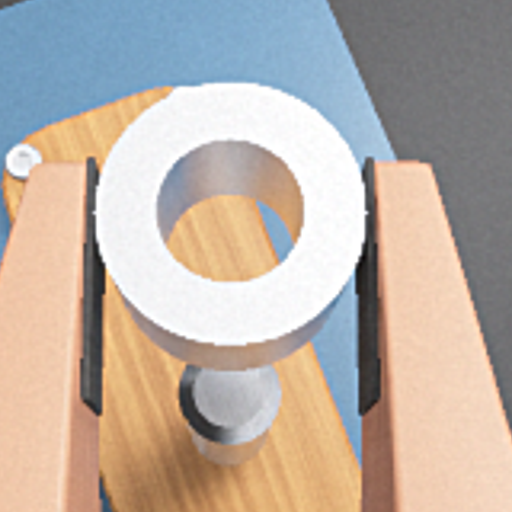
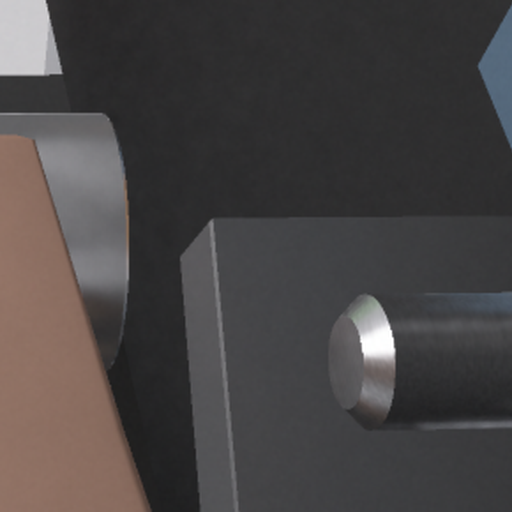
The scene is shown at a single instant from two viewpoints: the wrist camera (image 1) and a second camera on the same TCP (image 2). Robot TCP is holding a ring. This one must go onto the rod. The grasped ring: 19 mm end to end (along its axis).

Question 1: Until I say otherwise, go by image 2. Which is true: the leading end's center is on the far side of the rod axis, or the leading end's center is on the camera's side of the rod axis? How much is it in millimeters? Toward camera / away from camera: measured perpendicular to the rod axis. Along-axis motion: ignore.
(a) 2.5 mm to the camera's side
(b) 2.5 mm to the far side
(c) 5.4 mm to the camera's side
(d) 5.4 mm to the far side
b
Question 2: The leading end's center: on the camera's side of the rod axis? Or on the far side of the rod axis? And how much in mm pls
2.5 mm to the far side
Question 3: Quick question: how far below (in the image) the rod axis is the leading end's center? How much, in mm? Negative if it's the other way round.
-11.4
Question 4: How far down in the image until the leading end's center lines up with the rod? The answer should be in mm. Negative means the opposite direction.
11.4
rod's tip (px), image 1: (229, 391)
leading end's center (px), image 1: (230, 256)
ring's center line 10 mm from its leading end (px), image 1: (230, 233)
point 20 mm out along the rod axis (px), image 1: (229, 369)
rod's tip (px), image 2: (345, 362)
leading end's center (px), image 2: (103, 243)
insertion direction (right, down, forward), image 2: [1.00, -0.01, 0.06]
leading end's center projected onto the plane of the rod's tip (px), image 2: (332, 241)
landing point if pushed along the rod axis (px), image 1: (230, 296)
